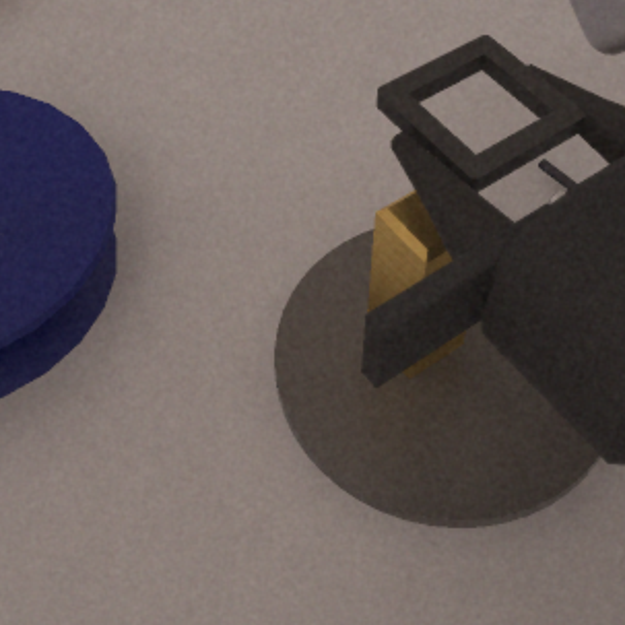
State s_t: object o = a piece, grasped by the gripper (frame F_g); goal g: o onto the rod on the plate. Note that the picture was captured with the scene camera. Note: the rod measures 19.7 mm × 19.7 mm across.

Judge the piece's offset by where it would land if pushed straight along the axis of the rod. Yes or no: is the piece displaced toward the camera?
No
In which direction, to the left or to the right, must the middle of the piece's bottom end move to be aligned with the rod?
left
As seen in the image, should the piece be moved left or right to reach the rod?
Left
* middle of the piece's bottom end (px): (477, 118)
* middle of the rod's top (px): (431, 214)
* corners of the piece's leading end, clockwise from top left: (373, 105), (483, 49), (583, 131), (471, 197)
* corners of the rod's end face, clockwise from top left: (387, 208), (435, 180), (476, 220), (427, 249)
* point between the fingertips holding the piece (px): (462, 103)
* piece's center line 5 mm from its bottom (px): (480, 104)
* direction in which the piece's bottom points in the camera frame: [-0.04, 0.68, 0.73]
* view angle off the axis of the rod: 40°
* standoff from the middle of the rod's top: 11 mm
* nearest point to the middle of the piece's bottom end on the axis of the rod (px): (435, 185)
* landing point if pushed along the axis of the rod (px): (472, 147)
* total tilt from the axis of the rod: 0°
